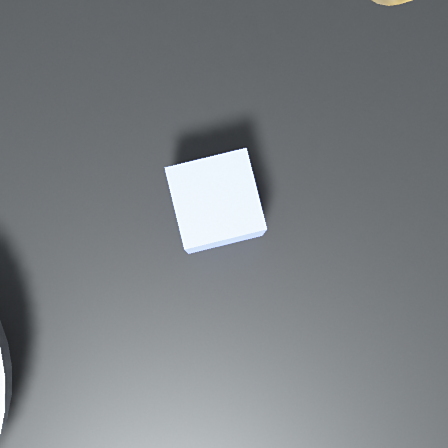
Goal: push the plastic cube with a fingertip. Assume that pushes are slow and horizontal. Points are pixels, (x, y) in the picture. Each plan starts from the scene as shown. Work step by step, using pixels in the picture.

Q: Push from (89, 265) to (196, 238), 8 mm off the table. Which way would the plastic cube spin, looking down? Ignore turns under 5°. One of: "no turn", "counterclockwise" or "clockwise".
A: Center of mass: (216, 203)
Looking along the push, its line passes 14 mm right of the center of mass.
Pushing on the right turns it counterclockwise.
Answer: counterclockwise

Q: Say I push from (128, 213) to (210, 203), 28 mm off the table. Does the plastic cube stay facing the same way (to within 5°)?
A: Center of mass: (216, 203)
The line of the push goes through the center of mass.
That leaves almost no lever to turn it.
Answer: Yes
